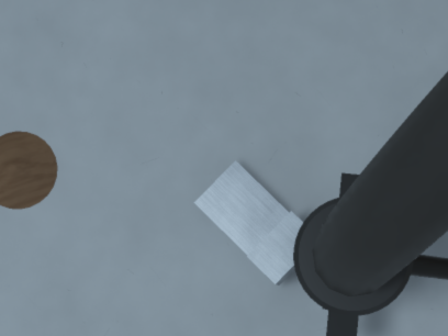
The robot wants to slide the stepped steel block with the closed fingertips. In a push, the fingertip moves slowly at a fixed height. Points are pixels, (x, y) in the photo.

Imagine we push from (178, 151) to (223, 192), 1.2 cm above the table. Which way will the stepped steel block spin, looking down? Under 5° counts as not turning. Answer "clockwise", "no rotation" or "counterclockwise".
no rotation
